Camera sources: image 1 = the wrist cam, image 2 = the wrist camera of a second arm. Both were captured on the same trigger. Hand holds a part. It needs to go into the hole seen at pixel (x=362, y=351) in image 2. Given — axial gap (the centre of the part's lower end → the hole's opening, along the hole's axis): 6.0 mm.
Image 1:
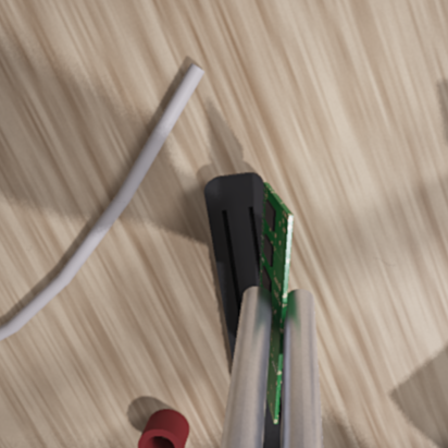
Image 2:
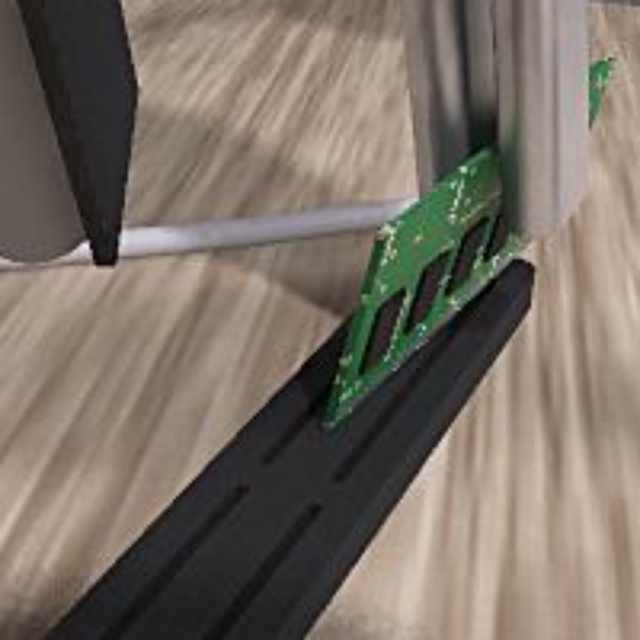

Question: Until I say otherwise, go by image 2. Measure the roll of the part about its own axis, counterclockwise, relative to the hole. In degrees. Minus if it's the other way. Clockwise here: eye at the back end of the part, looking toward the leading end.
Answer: -10
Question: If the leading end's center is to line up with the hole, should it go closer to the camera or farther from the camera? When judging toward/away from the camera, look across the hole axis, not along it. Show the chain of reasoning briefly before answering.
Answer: Image 2: leading end at (454, 308), hole at (362, 351)
Image 1: leading end at (261, 277), hole at (238, 301)
Let g be the gap along the axis, d the offset away from image 2's camera, and s the offset to the right in image 2
s ≈ 15.7 mm
In image 2 it looks 9.0 mm out along the axis: 0.9 g + 0.44 d - 0.02 s = 9.0
In image 1 it looks -12.7 mm out along the axis: 0.42 g - 0.7 d - 0.58 s = -12.7
Solving: g = 6.1 mm, d = 8.8 mm
So: closer
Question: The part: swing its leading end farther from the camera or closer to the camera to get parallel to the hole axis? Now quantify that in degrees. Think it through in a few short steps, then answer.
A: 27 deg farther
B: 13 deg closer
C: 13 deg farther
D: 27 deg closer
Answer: If it were straight, the part would be seen about 66° from end-on
It's seen about 53° from end-on
Its back end leans 66 - 53 = 13° closer to the camera, so its leading end points farther from the camera
So: B
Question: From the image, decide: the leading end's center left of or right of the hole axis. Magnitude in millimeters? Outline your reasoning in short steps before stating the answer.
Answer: Leading end at (454, 308), hole at (362, 351)
Gap along the axis ≈ 6.0 mm
Pushed straight in, it lands at (451, 338)
Its miss has a component of 87.3 px right
Scale that way ≈ 5.54 px/mm
Offset = 87.3 / 5.54 = 15.8 mm
So: right, 15.8 mm
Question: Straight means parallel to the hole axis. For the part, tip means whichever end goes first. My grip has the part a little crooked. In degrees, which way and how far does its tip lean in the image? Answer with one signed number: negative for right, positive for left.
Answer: 10°
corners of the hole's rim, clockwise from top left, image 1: (222, 213), (227, 212), (253, 381), (249, 382)
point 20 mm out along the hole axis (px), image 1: (233, 321)
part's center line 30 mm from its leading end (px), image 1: (276, 315)
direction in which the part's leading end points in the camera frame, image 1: [-0.19, -0.36, 0.91]
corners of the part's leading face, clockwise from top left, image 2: (329, 419), (546, 218), (553, 221), (337, 424)
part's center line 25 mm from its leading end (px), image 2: (492, 198)
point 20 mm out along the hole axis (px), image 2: (370, 247)
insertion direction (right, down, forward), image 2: [-0.06, 0.88, 0.47]
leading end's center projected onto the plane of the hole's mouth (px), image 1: (261, 272)
